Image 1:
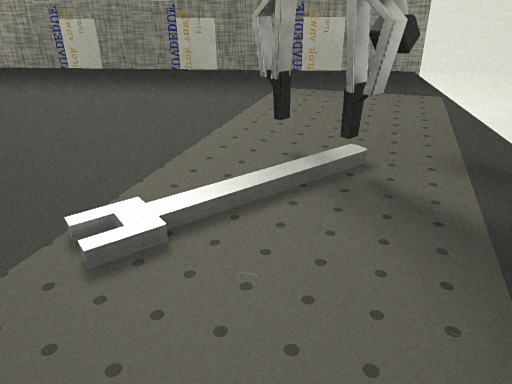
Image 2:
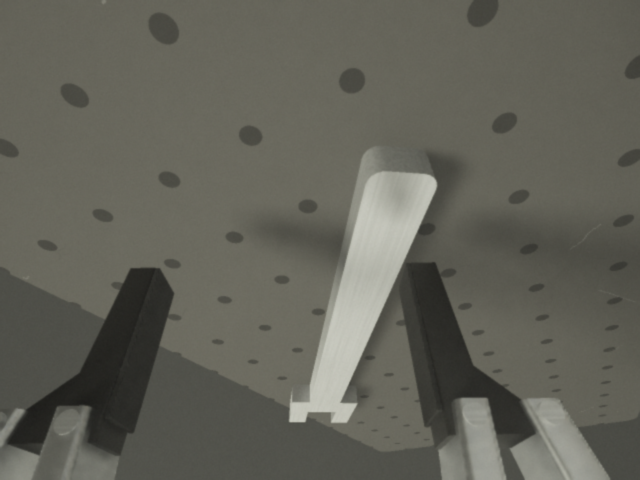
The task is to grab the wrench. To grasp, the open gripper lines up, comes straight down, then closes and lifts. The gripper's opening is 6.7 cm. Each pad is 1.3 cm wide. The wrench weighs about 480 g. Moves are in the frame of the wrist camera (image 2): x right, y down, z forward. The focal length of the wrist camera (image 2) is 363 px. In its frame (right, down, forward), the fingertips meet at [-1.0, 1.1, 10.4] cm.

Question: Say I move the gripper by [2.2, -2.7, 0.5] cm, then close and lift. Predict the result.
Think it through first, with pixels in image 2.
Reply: Open fingertips: [249, 188] and [472, 184]
Their height above the table: 0.4 cm
Way in: clear.
The fingers overlap it by 0.8 cm from their tips.
Width at the pads: 2.0 cm
Once gripped, the pads press on it head-on.
Weight: about 480 g
Center of mass: [337, 355], 11.7 cm horizontally from the middle of where it's gripped
That's more twist than the pads can resist.
Answer: It swings in the fingers, since they grip too far from its center of mass.
